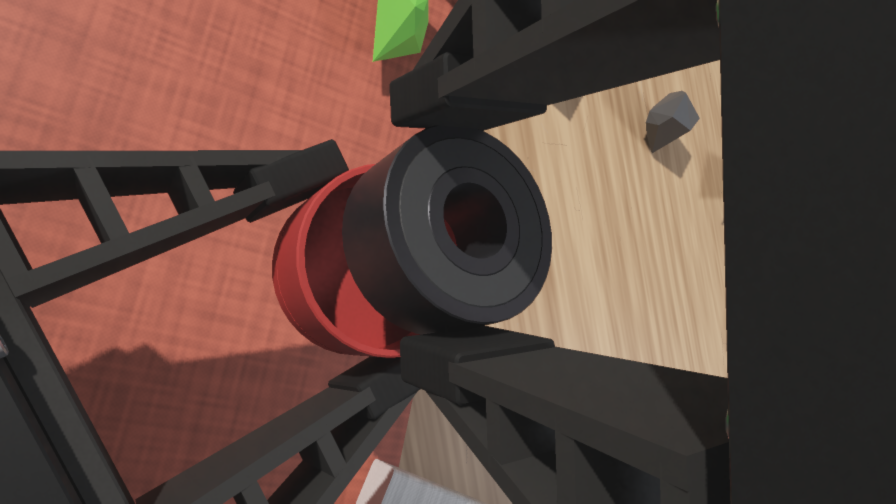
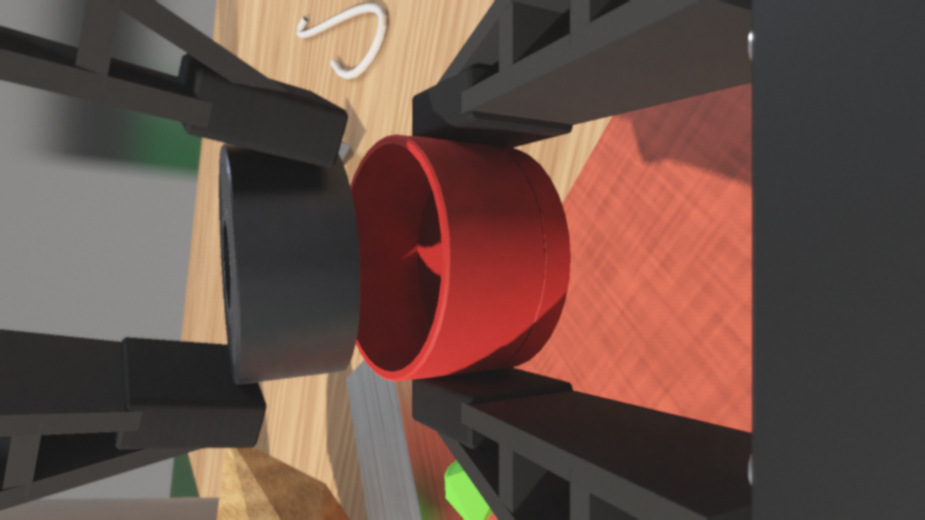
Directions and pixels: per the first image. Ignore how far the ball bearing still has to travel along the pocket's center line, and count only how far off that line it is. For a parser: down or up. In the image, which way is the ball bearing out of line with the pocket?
up

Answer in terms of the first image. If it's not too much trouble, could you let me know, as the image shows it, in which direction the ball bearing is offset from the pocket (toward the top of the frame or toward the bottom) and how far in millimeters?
Toward the top of the frame, 1.0 mm

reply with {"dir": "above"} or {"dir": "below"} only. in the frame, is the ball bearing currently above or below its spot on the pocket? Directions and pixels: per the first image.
{"dir": "above"}

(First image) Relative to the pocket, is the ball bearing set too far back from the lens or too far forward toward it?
Too far back from the lens, 4.9 mm.

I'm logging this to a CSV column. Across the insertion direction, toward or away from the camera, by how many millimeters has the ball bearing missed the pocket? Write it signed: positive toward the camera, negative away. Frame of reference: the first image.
-4.9

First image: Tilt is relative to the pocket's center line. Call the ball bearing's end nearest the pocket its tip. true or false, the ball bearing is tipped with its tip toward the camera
true

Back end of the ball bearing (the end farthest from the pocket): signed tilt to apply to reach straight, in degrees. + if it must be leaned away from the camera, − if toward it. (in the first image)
-8°

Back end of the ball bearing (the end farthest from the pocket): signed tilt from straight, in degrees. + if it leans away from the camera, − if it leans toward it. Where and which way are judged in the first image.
8°

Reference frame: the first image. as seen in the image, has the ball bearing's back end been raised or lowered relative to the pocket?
it's been raised.

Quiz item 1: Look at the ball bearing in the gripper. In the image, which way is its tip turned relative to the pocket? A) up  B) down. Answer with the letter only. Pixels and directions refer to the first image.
B
